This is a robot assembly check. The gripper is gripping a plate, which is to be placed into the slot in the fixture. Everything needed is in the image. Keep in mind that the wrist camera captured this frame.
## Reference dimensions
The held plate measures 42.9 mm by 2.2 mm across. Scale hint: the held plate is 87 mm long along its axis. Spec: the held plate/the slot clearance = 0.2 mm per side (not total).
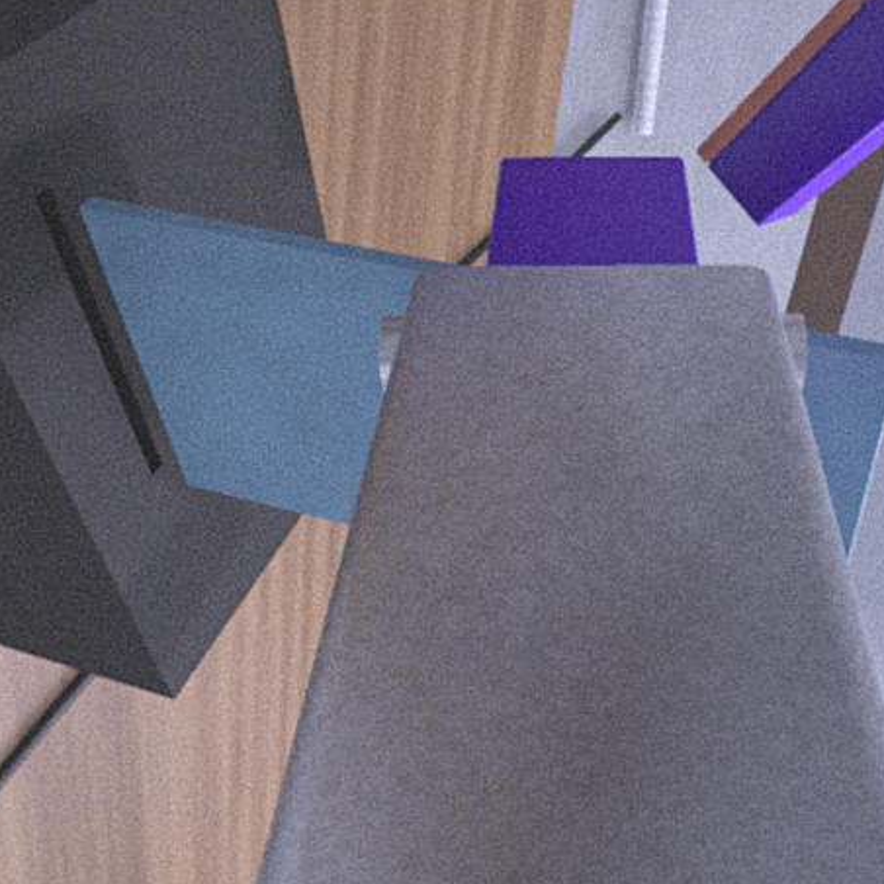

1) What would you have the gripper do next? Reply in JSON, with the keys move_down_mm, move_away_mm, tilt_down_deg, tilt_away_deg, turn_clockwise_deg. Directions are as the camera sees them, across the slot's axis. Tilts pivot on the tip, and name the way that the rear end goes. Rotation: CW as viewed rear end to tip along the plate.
{"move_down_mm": -0.1, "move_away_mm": 0.0, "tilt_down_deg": 0, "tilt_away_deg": 0, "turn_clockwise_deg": 0}

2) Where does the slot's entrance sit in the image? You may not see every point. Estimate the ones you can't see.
(106, 347)

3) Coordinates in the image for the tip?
(143, 356)

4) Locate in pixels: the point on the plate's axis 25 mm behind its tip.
(327, 397)

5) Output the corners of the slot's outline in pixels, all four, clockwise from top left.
(34, 197), (49, 185), (162, 464), (152, 476)

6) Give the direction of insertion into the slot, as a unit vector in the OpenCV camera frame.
[-0.95, -0.22, 0.23]

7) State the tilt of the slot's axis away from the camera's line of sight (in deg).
52

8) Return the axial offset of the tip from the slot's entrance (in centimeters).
0.53

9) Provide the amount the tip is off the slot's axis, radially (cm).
0.01
